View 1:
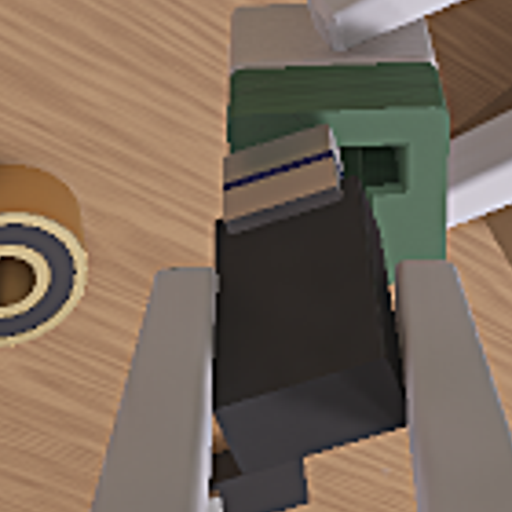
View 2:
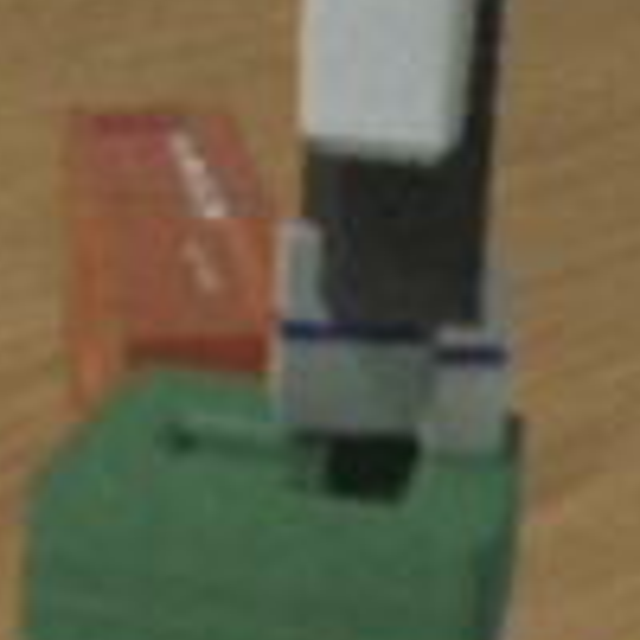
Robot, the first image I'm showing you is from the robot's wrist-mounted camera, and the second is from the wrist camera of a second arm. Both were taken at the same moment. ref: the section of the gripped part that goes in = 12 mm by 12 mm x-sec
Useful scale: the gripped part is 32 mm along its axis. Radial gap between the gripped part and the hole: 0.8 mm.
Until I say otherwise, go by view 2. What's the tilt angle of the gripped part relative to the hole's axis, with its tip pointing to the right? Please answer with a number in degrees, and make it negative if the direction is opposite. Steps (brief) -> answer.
Tip at [374, 419]
10 mm back along its center line: [386, 248]
If it were straight, that would be at [387, 247]
The difference has a component of 1.0 px to the left
At about 17.38 px/mm, that's 1.0 / 17.38 = 0.1 mm
Its tail end leans asin(0.1 / 10) = 1° that way, so its tip points to the right
Answer: 1
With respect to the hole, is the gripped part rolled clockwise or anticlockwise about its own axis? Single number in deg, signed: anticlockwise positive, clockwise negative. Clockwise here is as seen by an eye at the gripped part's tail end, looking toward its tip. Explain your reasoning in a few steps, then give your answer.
Across its tip, its midline runs from [276, 416] to [472, 422]
Matched to the hole, that would run from [277, 407] to [473, 432]
So it's rolled about 18° anticlockwise
Answer: 18
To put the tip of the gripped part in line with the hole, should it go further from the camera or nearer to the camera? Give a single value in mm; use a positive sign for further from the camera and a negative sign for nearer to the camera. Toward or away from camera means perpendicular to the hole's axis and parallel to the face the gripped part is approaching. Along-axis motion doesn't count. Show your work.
View 2: tip at [374, 419], hole at [293, 445]
View 1: tip at [293, 178], hole at [339, 201]
Let g be the gap along the axis, d the offset away from view 2's camera, and s the offset to the right in view 2
s ≈ 4.5 mm
In view 2 it looks 1.8 mm out along the axis: 0.95 g + 0.3 d - 0.01 s = 1.8
In view 1 it looks -4.8 mm across the axis (right is positive): -1.0 d - 0.07 s = -4.8
Solving: g = 0.5 mm, d = 4.5 mm
Answer: -4.5
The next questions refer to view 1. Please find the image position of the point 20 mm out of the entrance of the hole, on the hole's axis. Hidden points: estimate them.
[353, 340]
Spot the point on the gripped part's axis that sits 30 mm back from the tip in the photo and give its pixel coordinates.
[312, 402]
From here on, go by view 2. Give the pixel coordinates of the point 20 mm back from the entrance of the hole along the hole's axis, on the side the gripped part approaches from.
[319, 89]
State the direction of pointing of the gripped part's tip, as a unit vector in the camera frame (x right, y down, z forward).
[-0.06, 1.00, 0.04]
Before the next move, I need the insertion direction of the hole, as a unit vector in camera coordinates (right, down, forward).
[-0.07, 1.00, 0.01]
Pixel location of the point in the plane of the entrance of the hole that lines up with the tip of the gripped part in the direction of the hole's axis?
[374, 428]
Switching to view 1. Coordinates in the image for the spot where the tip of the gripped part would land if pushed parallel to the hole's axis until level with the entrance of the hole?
[293, 175]
